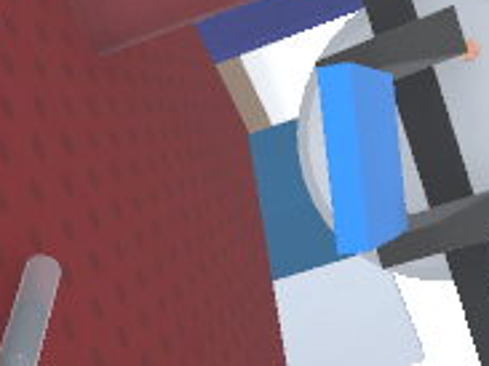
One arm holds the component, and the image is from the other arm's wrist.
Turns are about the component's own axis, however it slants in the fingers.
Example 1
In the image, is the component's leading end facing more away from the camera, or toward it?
Toward
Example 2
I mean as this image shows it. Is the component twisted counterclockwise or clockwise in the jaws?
Clockwise
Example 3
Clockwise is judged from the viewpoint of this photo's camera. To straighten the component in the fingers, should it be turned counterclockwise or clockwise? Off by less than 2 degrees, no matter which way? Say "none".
Counterclockwise
